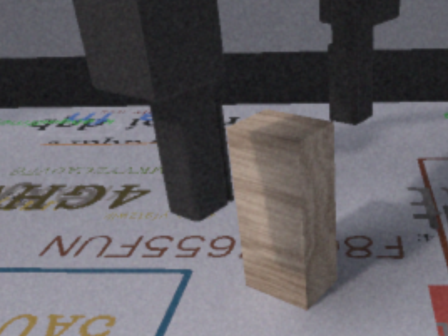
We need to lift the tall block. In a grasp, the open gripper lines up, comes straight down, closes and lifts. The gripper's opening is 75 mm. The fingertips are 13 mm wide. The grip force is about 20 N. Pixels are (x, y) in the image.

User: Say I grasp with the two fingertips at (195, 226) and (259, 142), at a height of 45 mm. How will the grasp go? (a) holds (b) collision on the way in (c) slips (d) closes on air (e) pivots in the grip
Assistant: c
